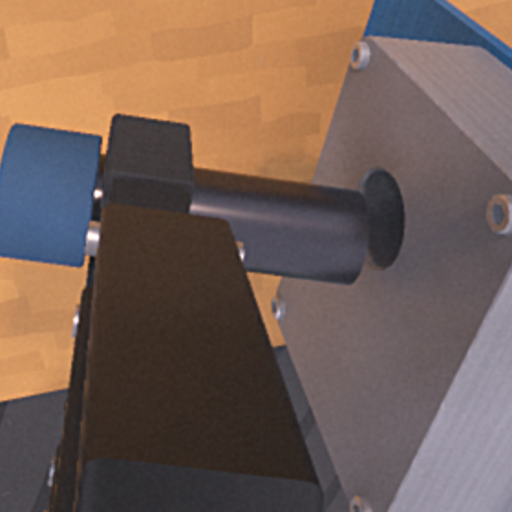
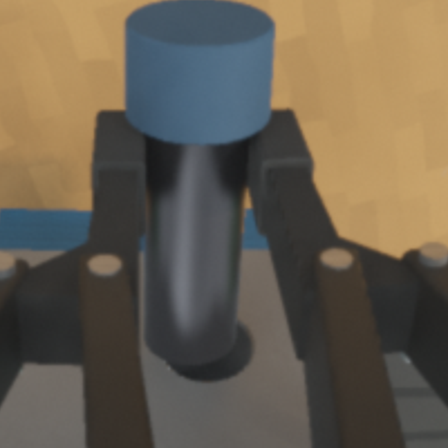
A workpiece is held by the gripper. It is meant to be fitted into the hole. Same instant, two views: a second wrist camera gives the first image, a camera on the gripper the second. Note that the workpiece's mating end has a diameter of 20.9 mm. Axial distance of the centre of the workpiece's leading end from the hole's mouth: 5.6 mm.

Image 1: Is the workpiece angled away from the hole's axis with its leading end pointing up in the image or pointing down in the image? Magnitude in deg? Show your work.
Leading end at [350, 237]
50 mm back along its center line: [126, 205]
If it were straight, that would be at [127, 228]
The difference has a component of 22.6 px up in the image
At about 4.79 px/mm, that's 22.6 / 4.79 = 4.7 mm
Its rear end leans asin(4.7 / 50) = 5° that way, so its leading end points down in the image
Final answer: Down, 5°
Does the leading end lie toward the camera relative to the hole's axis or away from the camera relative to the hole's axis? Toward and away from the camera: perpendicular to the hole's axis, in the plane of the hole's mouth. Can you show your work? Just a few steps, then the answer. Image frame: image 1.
Image 1: leading end at [350, 237], hole at [376, 218]
Image 2: leading end at [189, 335], hole at [206, 345]
Let g be the gap along the axis, d the offset away from image 1's camera, and s the offset downward in image 1
s ≈ 4.3 mm
In image 1 it looks 5.6 mm out along the axis: 0.87 g + 0.49 d - 0.01 s = 5.6
In image 2 it looks -4.1 mm across the axis (right is positive): -0.7 d - 0.71 s = -4.1
Solving: g = 5.6 mm, d = 1.5 mm
Final answer: Away
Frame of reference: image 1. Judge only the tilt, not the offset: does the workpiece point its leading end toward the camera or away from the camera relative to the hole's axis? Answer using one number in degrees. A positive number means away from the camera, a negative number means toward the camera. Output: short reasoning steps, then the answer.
If it were straight, the workpiece would be seen about 63° from end-on
It's seen about 70° from end-on
Its rear end leans 70 - 63 = 7° away from the camera, so its leading end points toward the camera
Final answer: -7
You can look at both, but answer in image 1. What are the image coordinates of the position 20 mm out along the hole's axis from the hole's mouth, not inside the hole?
[292, 214]
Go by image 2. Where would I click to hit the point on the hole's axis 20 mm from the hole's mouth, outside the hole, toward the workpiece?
[211, 287]
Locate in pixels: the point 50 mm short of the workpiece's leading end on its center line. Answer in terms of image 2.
[196, 145]
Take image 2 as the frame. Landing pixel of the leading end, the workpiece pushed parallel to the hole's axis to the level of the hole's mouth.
[188, 350]
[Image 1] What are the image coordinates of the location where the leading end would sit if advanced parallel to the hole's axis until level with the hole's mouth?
[373, 237]
